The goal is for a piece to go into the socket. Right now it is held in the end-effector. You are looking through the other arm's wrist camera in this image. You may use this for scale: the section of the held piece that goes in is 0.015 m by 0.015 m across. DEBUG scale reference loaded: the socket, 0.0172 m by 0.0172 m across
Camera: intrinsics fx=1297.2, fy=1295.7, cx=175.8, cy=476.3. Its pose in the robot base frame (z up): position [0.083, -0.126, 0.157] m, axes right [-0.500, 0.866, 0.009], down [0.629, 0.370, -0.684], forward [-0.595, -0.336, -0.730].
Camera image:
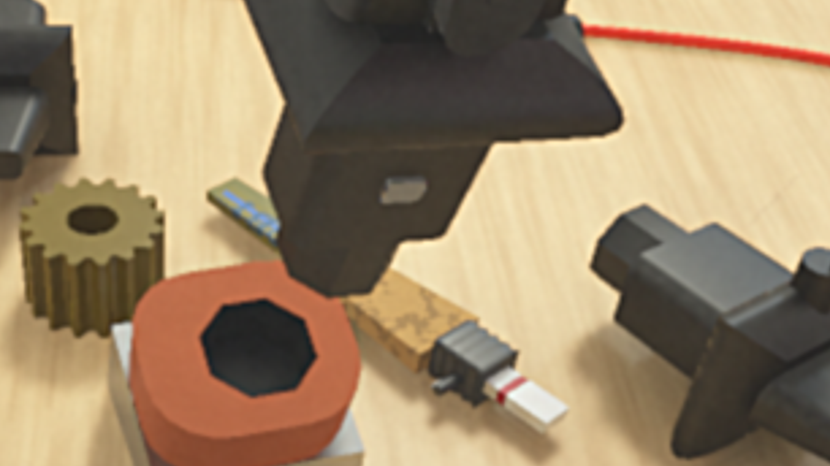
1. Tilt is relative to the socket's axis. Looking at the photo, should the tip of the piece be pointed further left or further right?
It should be pointed further right.
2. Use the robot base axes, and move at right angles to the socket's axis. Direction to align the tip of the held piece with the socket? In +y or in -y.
-y
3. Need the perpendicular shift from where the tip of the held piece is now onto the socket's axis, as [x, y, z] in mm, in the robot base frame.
[1.7, -6.1, 0.9]
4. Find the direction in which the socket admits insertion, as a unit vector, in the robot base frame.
[-0.21, -0.20, -0.96]
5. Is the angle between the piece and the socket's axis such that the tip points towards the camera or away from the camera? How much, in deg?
6.4° towards
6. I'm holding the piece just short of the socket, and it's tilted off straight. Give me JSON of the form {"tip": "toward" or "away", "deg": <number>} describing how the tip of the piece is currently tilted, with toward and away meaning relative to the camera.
{"tip": "toward", "deg": 6.4}
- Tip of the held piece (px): [331, 256]
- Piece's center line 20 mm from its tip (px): [377, 147]
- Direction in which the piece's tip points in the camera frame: [-0.18, 0.52, 0.83]
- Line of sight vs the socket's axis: 33.5°
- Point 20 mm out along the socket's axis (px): [278, 269]
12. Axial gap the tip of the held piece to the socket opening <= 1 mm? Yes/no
No
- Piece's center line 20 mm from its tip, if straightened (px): [362, 156]
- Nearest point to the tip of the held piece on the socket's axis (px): [285, 243]
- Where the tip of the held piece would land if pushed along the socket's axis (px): [298, 358]
